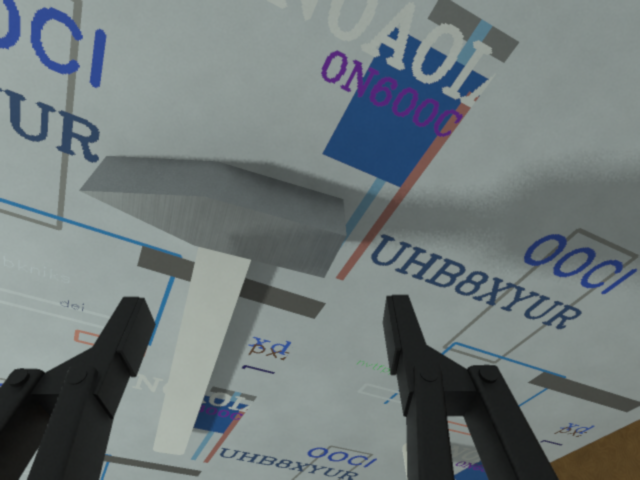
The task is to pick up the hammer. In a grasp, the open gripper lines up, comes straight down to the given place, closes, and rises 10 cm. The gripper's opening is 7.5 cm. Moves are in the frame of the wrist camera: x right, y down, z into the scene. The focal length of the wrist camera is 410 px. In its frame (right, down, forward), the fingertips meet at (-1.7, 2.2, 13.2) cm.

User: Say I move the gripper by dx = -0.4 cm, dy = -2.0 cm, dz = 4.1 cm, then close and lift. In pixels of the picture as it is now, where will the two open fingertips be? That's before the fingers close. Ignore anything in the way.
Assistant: (181, 247) and (359, 245)

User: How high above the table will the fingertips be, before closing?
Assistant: 1.2 cm

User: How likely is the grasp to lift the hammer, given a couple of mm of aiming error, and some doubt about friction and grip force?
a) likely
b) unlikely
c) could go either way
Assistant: c
